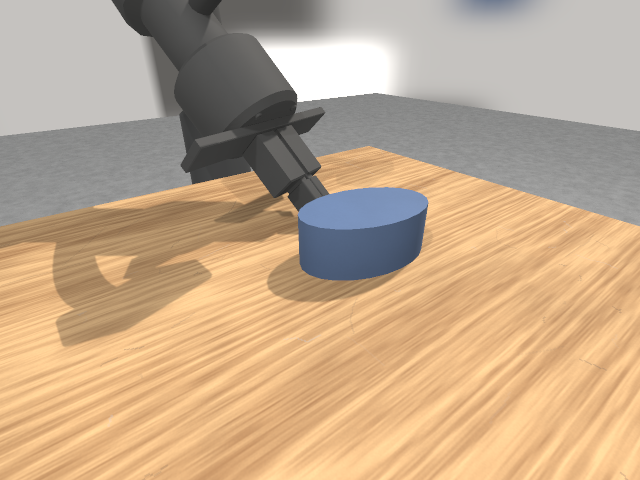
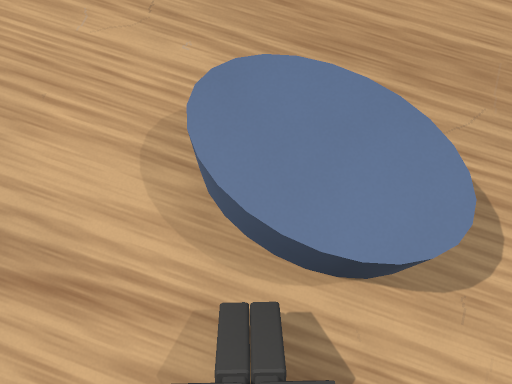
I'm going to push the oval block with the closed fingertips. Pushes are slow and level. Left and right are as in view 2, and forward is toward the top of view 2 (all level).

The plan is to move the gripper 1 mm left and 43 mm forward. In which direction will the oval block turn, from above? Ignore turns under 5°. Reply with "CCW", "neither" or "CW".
CW

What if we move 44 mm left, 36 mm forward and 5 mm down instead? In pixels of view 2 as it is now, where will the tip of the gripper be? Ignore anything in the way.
[103, 204]

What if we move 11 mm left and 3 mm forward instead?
[209, 316]
